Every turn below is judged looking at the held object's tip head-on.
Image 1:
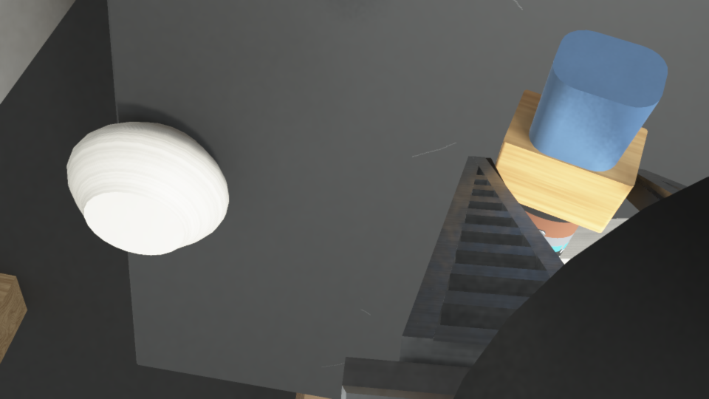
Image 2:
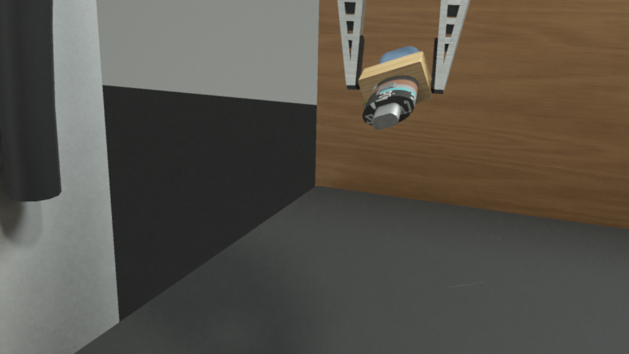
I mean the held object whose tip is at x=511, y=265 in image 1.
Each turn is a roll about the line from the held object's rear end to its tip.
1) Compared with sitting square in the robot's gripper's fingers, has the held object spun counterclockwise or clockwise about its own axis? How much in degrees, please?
Counterclockwise, 20°
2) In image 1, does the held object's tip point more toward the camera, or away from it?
Away
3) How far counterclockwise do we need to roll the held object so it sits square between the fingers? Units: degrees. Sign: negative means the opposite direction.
-20
